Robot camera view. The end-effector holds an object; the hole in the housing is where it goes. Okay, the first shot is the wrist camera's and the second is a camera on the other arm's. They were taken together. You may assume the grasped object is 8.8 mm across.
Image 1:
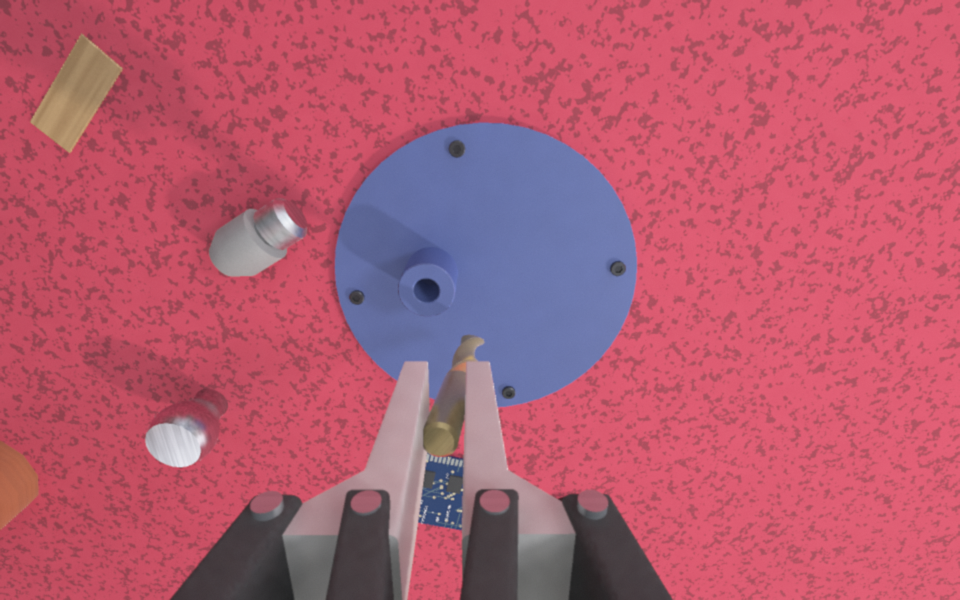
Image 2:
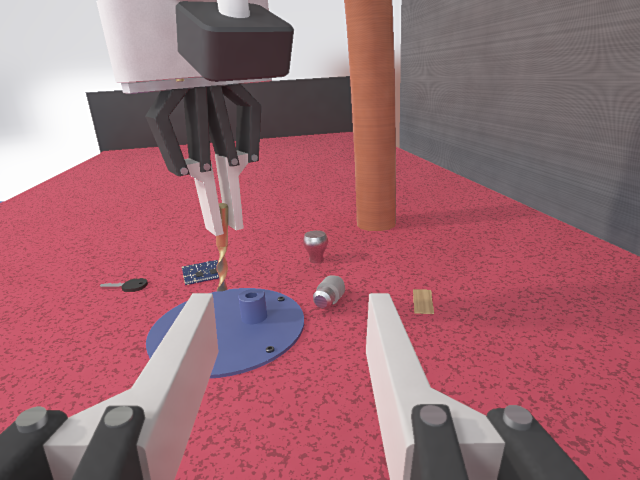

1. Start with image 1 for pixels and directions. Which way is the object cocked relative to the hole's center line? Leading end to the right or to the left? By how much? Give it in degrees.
Right, 6°
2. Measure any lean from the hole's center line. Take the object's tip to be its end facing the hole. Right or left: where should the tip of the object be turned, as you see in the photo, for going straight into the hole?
left
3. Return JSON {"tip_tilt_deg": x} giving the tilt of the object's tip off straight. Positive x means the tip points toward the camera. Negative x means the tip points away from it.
{"tip_tilt_deg": -8}
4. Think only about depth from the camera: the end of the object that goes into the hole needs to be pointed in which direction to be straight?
Toward the camera
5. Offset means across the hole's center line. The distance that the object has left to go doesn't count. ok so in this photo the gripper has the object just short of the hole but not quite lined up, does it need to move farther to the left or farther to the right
farther to the left
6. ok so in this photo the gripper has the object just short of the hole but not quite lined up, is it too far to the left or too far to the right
too far to the right
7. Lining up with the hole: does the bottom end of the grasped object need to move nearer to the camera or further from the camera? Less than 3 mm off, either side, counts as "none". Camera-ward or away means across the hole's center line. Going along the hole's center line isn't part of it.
Nearer
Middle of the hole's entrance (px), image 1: (426, 290)
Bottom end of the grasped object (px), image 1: (472, 340)
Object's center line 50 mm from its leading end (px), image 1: (453, 397)
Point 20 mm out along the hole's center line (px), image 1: (419, 313)
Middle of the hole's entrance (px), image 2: (251, 294)
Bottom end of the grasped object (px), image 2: (222, 290)
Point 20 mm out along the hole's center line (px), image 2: (248, 271)
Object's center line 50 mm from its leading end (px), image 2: (222, 233)
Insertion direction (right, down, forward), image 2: [0.06, 0.93, 0.36]
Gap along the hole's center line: 2.5 mm
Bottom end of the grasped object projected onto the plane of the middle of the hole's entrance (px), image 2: (222, 292)
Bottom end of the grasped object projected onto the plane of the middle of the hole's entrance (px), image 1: (472, 337)
